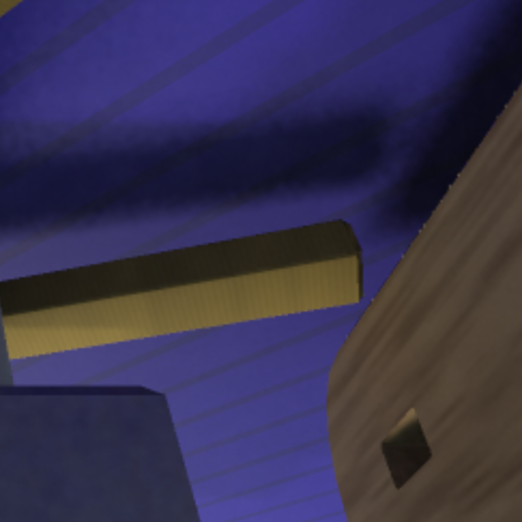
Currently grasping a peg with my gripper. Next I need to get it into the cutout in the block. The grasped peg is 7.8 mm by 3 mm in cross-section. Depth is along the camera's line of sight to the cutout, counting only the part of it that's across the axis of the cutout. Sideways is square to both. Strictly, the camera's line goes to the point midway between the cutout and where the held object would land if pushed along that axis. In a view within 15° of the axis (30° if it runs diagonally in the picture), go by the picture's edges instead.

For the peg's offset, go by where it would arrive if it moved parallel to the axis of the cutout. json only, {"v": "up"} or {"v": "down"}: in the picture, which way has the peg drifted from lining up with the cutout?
{"v": "up"}
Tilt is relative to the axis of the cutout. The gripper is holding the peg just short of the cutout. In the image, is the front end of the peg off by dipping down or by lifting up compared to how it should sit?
up
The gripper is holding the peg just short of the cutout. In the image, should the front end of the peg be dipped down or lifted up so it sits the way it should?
down
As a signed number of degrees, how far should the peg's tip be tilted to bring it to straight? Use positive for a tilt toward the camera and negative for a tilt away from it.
-13°
